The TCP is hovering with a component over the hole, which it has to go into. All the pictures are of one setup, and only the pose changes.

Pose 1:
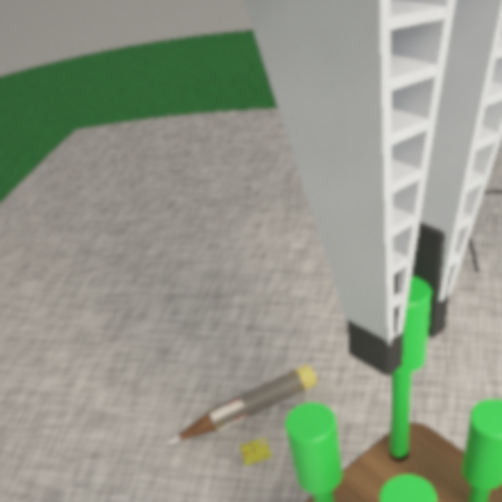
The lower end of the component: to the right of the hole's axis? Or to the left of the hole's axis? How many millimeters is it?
right, 0.1 mm
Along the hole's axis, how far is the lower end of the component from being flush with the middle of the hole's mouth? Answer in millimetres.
2.7 mm

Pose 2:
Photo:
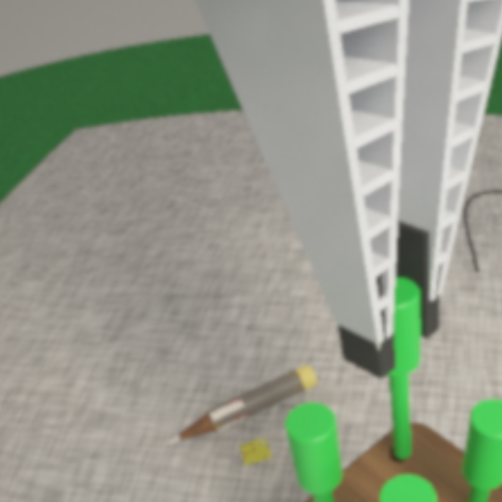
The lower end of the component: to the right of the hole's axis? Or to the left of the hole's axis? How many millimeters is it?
right, 1.7 mm
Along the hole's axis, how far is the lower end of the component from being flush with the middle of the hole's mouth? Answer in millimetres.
2.7 mm

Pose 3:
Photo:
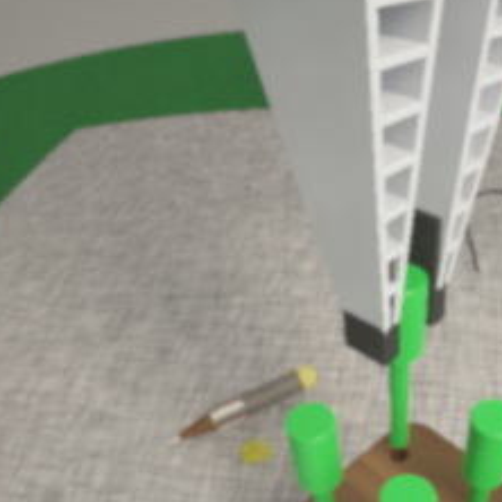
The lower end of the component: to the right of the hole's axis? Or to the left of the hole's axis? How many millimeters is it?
0.0 mm
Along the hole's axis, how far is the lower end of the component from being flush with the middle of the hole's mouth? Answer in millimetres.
8.1 mm

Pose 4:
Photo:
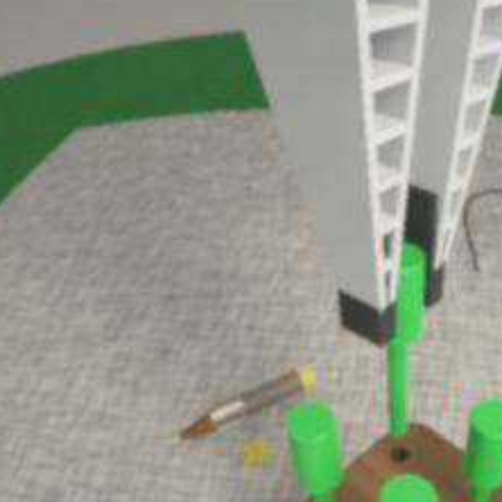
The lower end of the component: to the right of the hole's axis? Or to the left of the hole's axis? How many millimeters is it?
left, 0.4 mm
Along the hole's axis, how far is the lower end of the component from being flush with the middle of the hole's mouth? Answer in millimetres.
15.0 mm

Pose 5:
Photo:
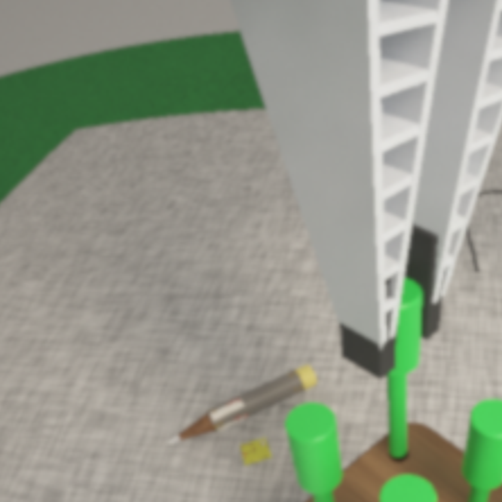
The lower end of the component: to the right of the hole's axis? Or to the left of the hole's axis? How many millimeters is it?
left, 0.3 mm
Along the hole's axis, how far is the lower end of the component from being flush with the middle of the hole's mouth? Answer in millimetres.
3.0 mm

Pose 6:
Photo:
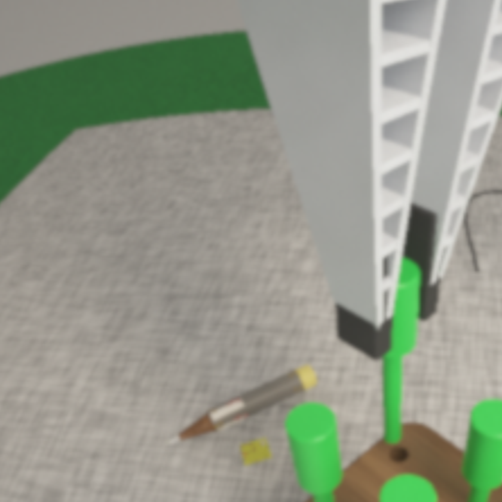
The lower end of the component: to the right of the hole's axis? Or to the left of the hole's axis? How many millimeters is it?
left, 2.4 mm
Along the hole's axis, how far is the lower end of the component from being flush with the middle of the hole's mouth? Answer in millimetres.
9.8 mm

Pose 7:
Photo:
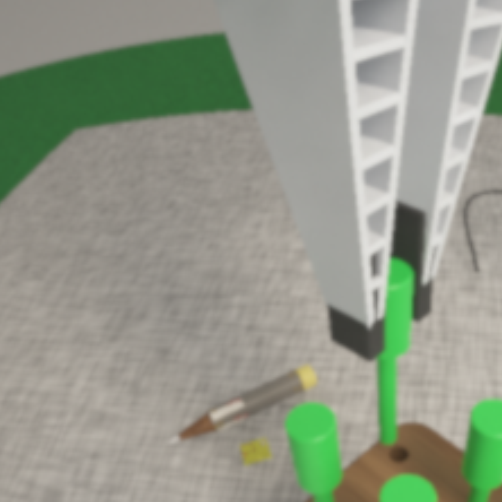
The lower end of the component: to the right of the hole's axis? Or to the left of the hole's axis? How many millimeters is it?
left, 4.2 mm
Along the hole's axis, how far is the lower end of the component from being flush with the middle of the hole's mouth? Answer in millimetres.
9.7 mm

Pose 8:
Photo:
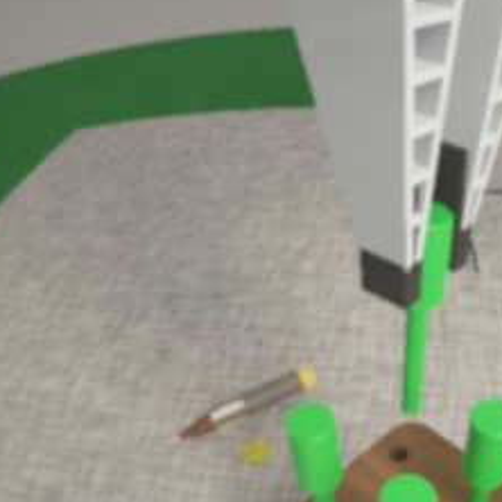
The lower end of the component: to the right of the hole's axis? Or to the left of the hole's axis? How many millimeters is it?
right, 3.9 mm
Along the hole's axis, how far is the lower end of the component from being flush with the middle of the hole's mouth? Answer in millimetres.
28.5 mm
